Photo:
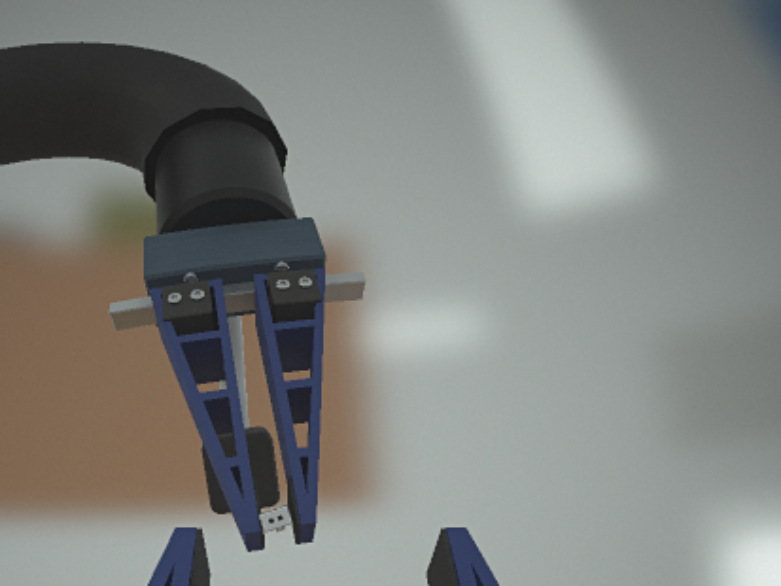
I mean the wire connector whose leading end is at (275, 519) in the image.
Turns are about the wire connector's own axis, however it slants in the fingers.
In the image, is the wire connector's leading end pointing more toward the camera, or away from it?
Toward
